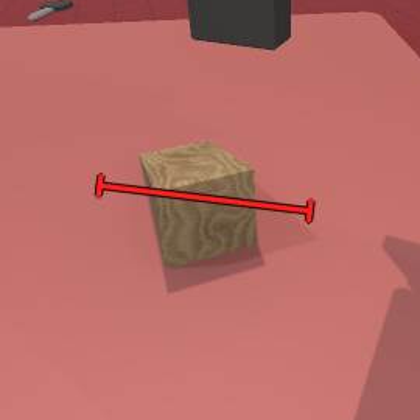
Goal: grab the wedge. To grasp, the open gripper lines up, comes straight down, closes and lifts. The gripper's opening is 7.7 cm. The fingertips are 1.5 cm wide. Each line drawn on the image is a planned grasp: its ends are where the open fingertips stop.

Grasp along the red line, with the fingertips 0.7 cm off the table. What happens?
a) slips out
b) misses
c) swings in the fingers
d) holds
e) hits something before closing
d
